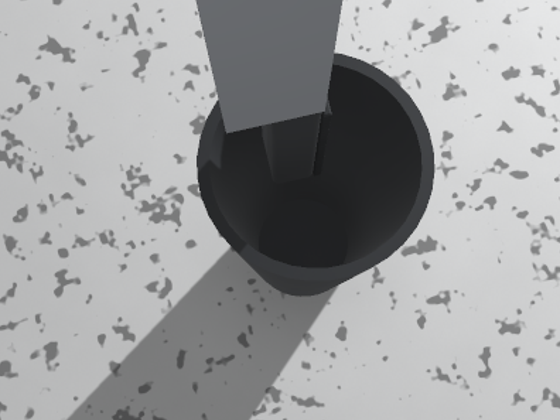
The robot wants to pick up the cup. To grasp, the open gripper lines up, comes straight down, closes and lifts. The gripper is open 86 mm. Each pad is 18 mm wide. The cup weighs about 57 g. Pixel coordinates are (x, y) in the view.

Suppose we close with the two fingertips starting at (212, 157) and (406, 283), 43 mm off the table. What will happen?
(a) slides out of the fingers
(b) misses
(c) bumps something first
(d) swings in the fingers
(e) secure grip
e
